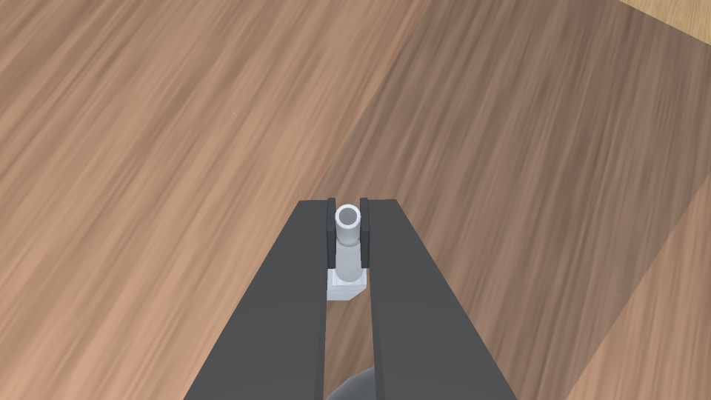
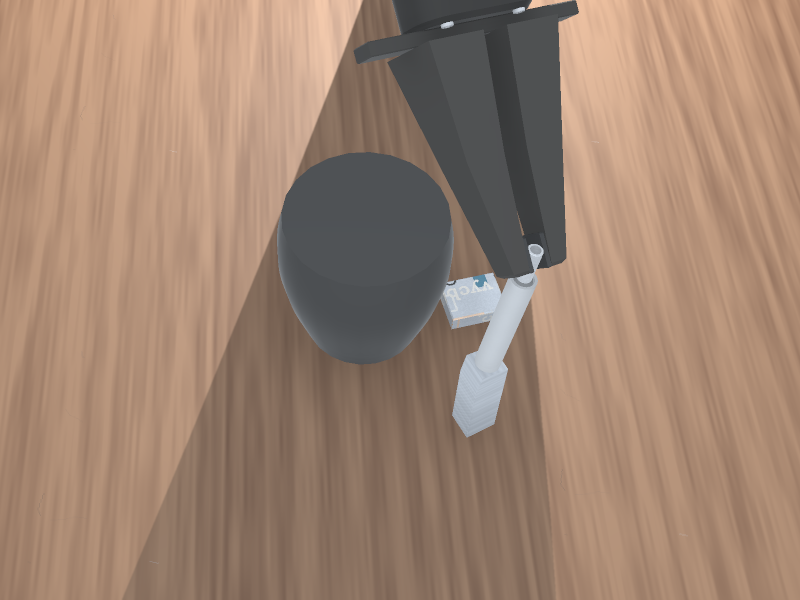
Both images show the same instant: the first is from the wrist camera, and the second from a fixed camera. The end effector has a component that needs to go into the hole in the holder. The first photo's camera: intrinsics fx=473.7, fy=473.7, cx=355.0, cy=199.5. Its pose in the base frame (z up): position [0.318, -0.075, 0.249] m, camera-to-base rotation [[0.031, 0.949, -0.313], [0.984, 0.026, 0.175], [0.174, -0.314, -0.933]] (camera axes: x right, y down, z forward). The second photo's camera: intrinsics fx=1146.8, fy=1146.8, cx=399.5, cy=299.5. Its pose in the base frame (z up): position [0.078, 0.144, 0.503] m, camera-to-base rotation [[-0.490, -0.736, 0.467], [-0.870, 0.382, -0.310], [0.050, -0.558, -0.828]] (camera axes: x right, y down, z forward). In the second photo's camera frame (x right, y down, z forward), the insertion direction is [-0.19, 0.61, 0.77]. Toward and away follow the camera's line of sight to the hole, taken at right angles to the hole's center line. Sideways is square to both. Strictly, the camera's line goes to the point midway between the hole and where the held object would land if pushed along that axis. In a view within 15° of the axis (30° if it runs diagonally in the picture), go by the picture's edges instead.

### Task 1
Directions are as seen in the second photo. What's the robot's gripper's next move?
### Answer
Shift the component 1 mm toward the camera. Then guide it straight in.
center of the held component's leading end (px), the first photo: (348, 232)
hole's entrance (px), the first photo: (349, 231)
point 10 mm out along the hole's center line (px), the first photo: (349, 222)
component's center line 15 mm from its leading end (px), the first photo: (347, 218)
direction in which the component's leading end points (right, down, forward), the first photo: [-0.01, 0.31, 0.95]
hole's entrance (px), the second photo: (523, 278)
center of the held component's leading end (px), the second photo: (524, 277)
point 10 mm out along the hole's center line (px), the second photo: (530, 263)
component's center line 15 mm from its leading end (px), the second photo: (534, 253)
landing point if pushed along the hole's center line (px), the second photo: (523, 277)
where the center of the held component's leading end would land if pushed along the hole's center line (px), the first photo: (348, 233)
